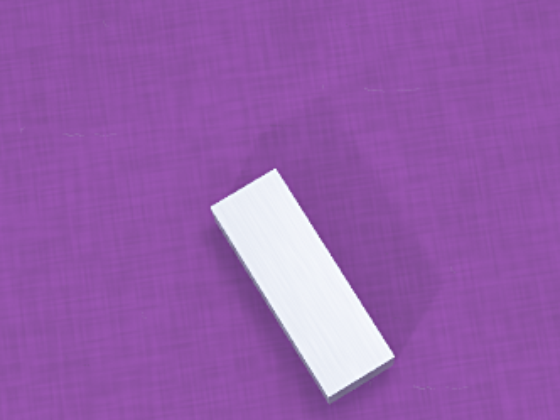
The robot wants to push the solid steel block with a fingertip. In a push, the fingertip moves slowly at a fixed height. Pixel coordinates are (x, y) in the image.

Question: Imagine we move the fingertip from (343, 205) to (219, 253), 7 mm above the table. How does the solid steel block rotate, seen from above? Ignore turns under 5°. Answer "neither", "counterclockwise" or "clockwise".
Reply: counterclockwise
